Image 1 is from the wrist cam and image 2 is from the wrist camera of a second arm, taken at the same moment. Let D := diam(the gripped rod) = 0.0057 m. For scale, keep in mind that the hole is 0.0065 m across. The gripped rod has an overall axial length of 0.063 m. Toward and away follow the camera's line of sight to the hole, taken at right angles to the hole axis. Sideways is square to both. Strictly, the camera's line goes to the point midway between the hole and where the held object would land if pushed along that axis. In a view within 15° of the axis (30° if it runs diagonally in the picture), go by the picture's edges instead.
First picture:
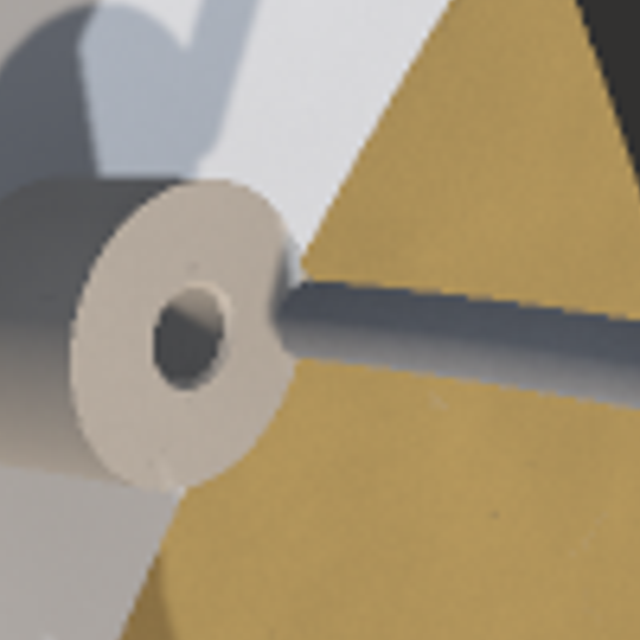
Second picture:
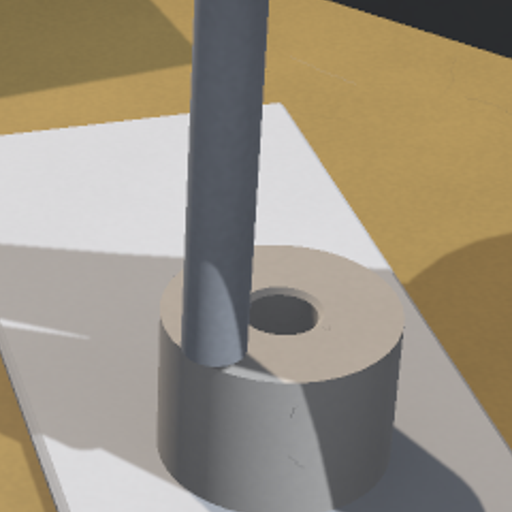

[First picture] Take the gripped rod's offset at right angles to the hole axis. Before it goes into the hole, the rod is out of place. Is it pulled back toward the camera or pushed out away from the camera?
Pushed out

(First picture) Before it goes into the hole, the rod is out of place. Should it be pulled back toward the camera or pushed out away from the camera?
Pulled back

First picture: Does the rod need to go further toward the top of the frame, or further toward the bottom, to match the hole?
Further toward the bottom

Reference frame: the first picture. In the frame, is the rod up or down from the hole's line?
It's up from the line in the frame.

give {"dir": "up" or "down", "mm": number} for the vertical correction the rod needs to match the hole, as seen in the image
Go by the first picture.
{"dir": "down", "mm": 2.1}
